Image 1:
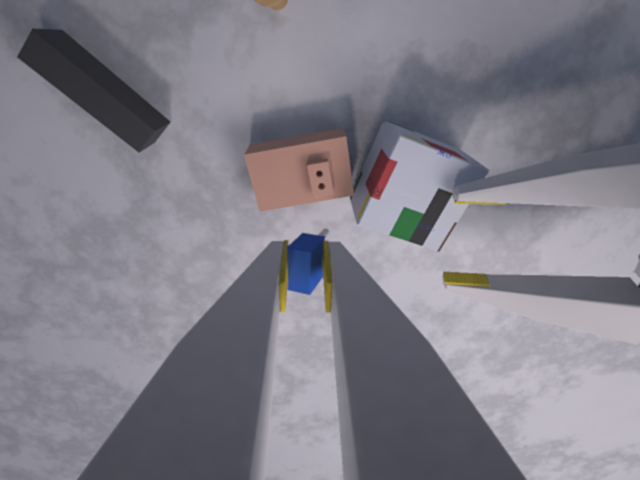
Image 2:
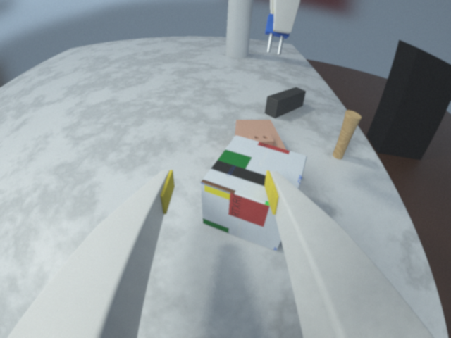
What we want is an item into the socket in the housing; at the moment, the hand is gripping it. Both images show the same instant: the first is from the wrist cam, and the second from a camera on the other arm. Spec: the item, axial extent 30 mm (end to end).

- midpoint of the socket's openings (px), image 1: (320, 180)
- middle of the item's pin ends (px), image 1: (325, 240)
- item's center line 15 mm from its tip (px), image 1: (313, 254)
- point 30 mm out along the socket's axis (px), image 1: (322, 198)
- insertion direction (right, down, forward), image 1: [-0.03, -0.48, 0.88]
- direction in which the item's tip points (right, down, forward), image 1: [0.33, -0.36, 0.87]
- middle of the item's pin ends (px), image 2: (273, 53)
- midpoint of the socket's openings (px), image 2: (261, 137)
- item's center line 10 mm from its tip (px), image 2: (275, 41)
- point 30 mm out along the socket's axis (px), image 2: (265, 107)
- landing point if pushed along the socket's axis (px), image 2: (261, 137)
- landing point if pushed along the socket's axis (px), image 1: (319, 179)
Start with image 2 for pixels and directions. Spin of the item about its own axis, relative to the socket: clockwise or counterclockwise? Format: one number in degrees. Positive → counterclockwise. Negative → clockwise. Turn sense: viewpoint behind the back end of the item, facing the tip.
-11.1
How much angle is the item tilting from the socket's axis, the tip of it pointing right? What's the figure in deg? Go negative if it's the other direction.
-3.0
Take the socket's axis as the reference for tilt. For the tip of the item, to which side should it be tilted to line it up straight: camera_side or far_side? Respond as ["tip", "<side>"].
["tip", "far_side"]
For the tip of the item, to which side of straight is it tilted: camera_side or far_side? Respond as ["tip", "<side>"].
["tip", "camera_side"]
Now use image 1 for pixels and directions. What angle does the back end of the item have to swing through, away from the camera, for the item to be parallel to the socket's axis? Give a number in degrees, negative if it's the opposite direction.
8.6
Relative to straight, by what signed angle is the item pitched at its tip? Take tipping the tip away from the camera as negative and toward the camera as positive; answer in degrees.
-8.6°
